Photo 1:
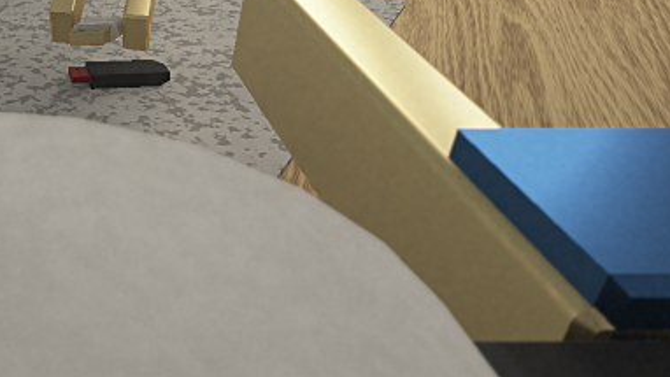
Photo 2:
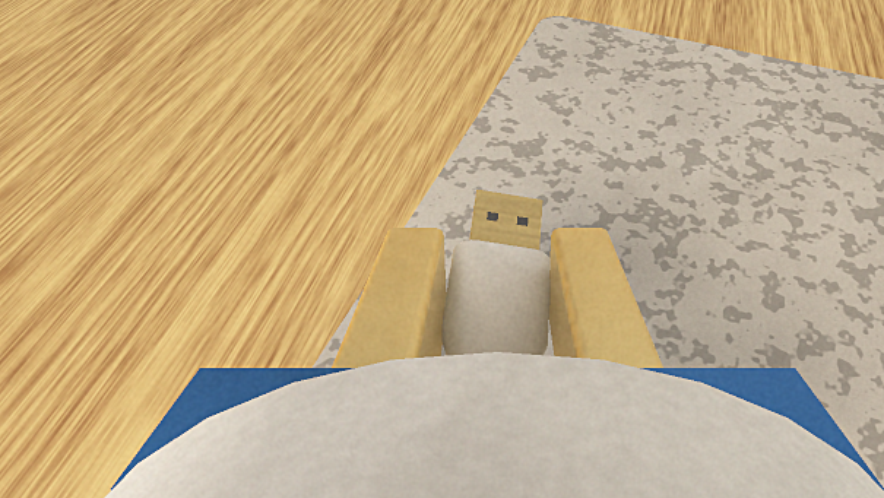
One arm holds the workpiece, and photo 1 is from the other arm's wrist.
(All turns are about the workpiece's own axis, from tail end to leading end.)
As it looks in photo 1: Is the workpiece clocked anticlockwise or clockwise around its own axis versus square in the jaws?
anticlockwise
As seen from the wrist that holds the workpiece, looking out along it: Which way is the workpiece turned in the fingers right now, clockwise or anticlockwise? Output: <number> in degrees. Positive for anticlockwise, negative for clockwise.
-8.2
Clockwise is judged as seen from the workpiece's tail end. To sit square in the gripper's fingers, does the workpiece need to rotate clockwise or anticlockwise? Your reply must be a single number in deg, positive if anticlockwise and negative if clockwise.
8.2
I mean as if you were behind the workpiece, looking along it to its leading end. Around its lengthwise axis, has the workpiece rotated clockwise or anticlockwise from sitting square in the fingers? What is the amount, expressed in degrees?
clockwise, 8.2°
